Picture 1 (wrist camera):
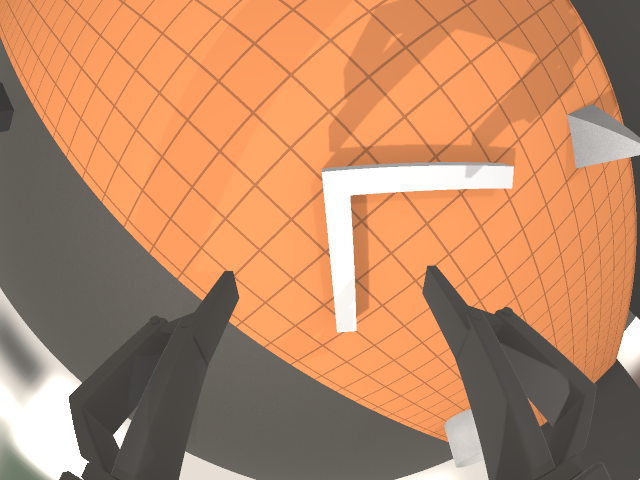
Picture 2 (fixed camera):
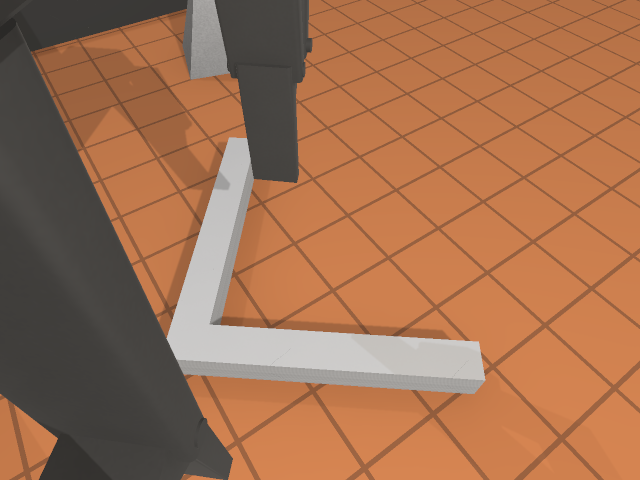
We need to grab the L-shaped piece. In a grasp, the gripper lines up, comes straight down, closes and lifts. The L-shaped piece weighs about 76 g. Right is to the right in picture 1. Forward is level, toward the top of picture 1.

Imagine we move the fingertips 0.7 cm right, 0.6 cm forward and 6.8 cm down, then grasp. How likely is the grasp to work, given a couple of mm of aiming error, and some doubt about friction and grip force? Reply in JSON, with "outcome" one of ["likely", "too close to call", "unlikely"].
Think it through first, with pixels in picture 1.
Open fingertips: (272, 227) and (403, 223)
Their height above the table: 1.1 cm
Way in: clear.
The fingers overlap it by 0.6 cm from their tips.
Width at the pads: 1.8 cm
Once gripped, the pads press on it head-on.
Weight: about 76 g
Center of mass: (388, 219), 3.7 cm horizontally from the middle of where it's gripped
The pads can hold that.
Answer: {"outcome": "likely"}

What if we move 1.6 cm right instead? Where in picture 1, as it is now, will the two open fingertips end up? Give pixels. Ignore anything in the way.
(265, 286) and (450, 279)

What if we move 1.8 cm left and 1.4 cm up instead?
(195, 297) and (397, 296)
